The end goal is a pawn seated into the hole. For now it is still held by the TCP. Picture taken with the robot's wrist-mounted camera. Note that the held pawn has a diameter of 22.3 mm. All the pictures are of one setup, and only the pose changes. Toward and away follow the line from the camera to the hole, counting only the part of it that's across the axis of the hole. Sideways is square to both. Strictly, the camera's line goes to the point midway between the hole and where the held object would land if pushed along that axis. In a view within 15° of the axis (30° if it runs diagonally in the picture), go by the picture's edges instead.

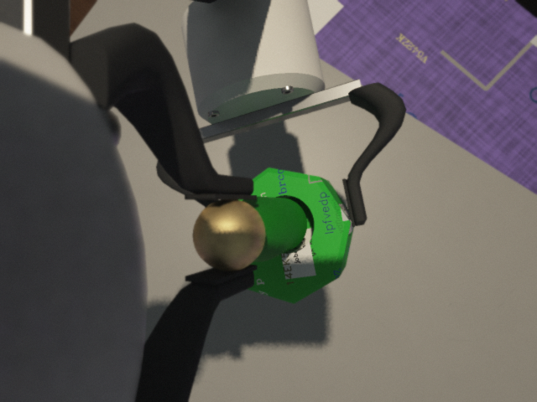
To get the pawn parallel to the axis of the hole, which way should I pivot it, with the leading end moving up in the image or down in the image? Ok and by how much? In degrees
0.0 deg
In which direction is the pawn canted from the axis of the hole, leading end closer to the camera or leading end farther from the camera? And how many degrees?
Closer, 0.2 deg
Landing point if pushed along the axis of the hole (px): (283, 223)
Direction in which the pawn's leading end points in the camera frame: [0.33, 0.01, 0.94]

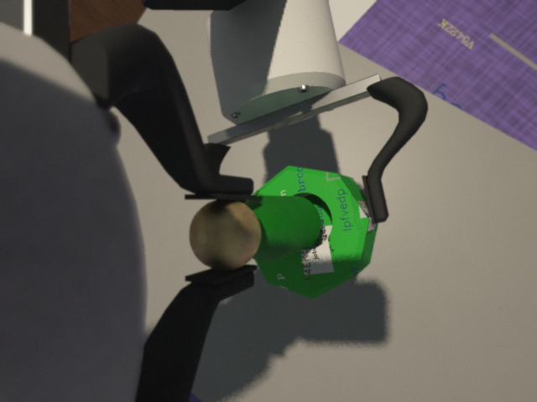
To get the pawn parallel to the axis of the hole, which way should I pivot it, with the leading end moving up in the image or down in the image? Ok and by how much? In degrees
Down, 0.1 deg
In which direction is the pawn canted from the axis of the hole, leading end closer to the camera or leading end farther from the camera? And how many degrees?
Closer, 0.4 deg
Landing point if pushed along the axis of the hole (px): (302, 221)
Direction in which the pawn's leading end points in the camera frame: [0.47, 0.00, 0.88]

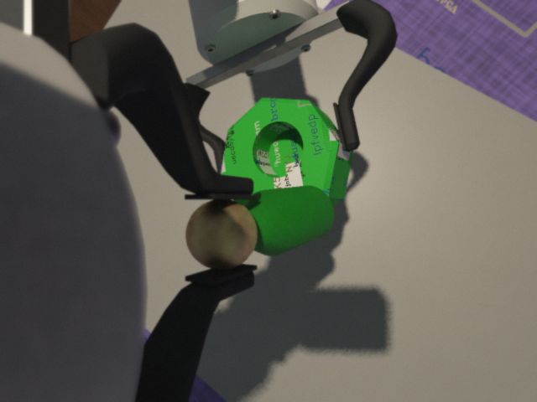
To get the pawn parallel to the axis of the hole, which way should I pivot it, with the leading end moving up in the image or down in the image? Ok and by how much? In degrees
Down, 6.8 deg
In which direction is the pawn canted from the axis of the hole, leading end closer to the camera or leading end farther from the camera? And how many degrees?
Closer, 8.3 deg
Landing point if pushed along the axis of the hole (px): (313, 212)
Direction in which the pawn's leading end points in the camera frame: [0.60, -0.09, 0.80]

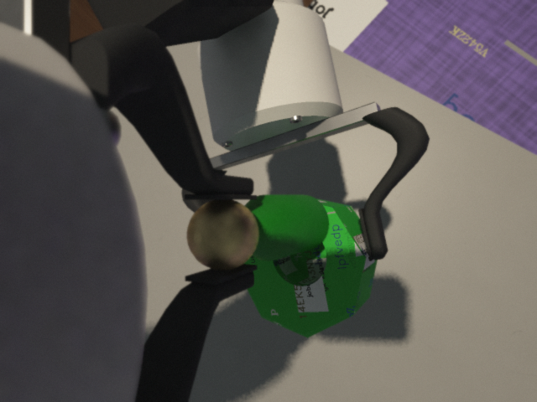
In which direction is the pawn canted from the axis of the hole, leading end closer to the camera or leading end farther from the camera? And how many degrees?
Closer, 3.0 deg
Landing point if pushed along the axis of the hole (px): (304, 221)
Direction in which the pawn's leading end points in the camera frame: [0.55, -0.01, 0.84]

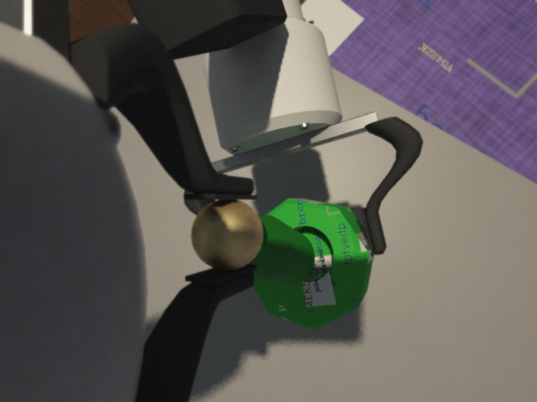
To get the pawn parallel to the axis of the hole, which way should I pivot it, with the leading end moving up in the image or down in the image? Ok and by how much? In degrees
Up, 15.0 deg
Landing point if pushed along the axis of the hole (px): (298, 253)
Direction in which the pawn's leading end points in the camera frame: [0.40, 0.29, 0.87]

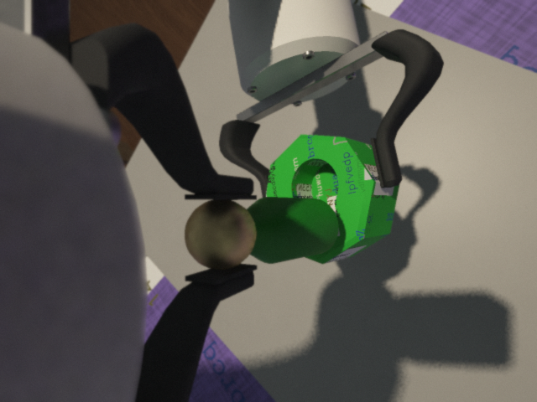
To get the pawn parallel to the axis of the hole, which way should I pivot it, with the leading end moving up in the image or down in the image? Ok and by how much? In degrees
Up, 0.8 deg
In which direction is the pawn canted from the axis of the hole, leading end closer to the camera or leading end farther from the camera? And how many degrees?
Farther, 2.6 deg
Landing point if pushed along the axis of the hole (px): (329, 224)
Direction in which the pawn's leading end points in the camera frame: [0.64, 0.02, 0.77]

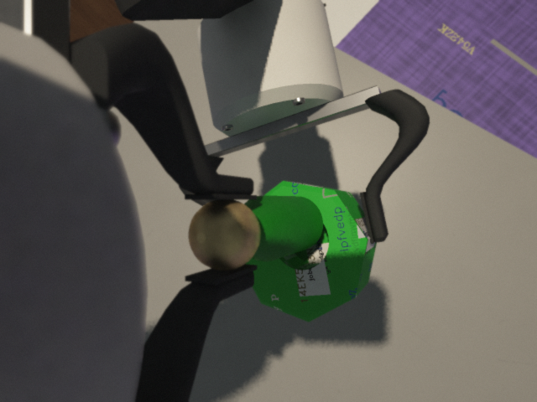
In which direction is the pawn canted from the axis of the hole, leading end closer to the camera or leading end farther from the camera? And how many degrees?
Closer, 2.0 deg
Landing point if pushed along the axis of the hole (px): (298, 223)
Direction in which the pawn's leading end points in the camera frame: [0.49, 0.00, 0.87]

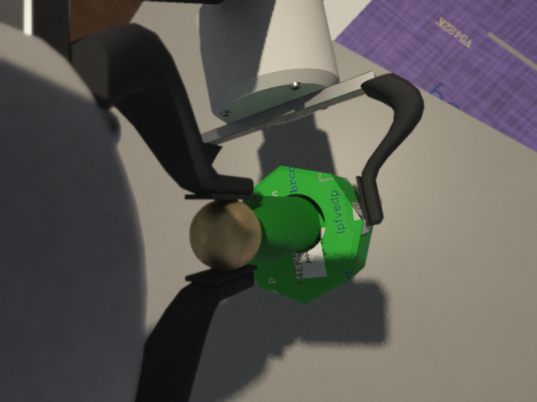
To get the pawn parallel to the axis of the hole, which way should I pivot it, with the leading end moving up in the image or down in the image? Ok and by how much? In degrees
0.0 deg
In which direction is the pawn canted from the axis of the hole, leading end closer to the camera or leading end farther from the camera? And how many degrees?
0.0 deg
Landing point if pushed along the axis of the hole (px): (296, 223)
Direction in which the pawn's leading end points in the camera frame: [0.46, 0.00, 0.89]
